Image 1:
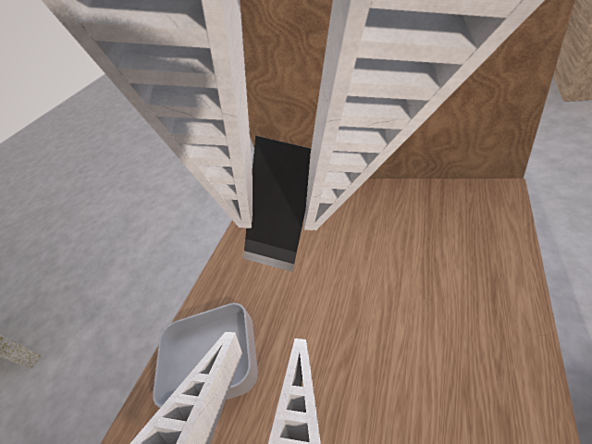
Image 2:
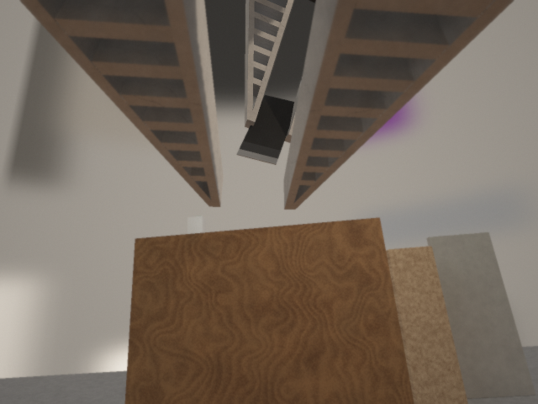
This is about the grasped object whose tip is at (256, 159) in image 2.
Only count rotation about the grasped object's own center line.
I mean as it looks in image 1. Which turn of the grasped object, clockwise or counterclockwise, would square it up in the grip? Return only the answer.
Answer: Counterclockwise
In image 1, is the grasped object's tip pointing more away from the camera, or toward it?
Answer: Away
